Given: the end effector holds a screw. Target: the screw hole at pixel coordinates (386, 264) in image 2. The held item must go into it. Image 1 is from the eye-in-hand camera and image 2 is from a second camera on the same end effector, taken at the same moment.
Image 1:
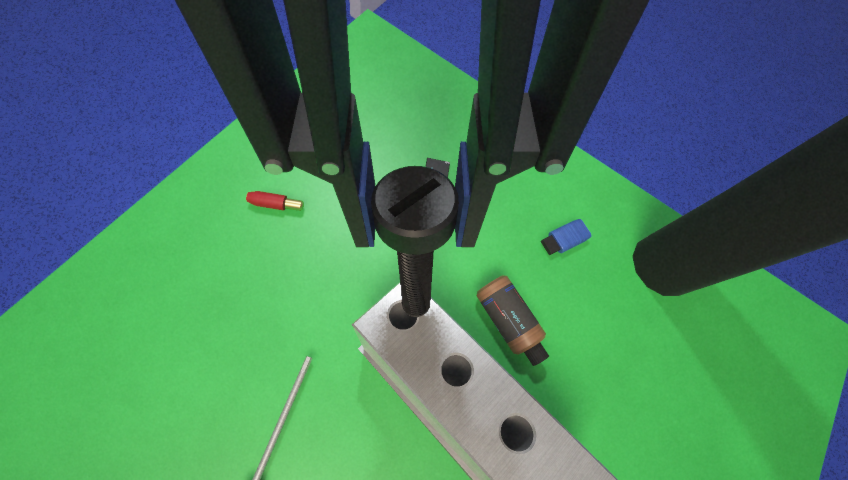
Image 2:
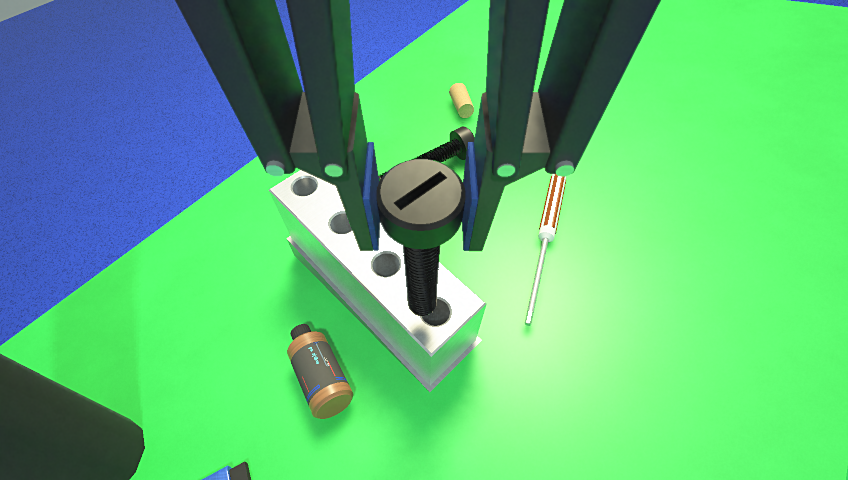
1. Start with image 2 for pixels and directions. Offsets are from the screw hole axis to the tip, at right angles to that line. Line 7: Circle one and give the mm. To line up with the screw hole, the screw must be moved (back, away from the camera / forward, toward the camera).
Back, away from the camera, 35 mm

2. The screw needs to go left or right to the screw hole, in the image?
Left

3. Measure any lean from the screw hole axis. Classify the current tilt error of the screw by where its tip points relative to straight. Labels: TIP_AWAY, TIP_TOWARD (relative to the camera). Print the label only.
TIP_AWAY
